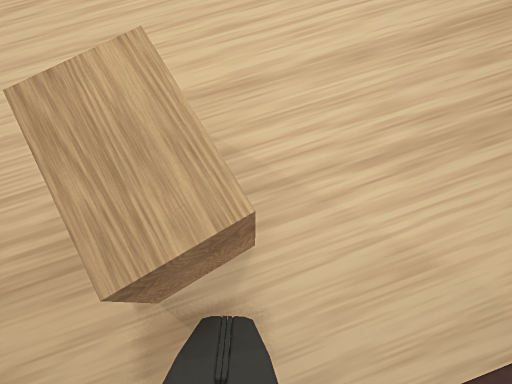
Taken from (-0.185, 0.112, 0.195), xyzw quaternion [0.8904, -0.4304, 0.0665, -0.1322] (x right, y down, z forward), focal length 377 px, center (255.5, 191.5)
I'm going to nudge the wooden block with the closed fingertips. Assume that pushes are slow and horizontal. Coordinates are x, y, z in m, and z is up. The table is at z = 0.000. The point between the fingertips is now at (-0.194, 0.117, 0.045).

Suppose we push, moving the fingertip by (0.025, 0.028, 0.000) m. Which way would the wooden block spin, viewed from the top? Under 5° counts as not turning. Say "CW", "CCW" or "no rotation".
CCW
